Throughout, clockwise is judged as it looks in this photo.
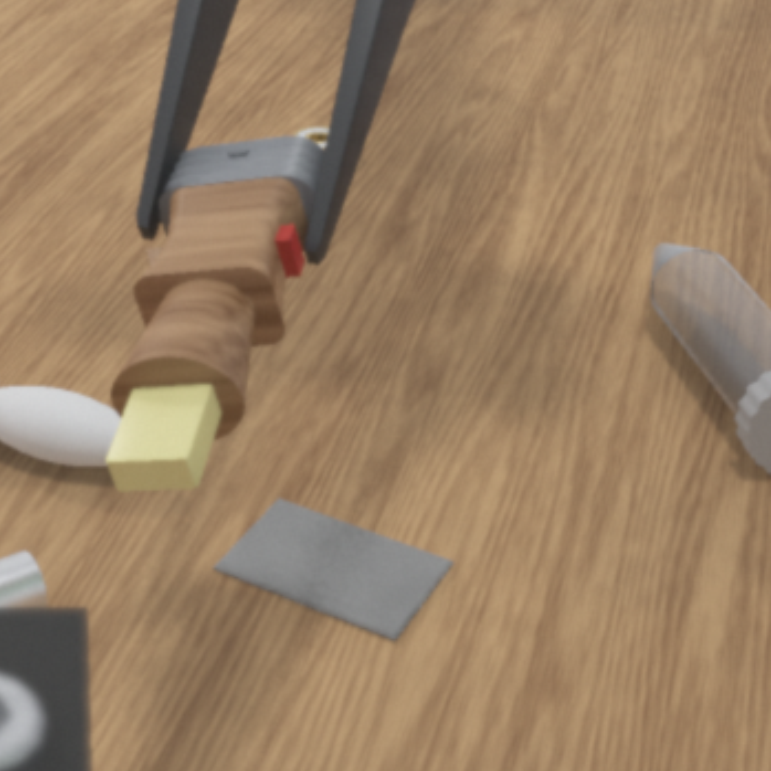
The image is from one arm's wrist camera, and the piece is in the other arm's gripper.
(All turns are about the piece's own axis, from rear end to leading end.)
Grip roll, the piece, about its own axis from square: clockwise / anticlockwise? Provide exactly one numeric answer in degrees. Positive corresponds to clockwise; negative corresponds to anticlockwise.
-13

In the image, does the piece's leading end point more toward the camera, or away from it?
Toward
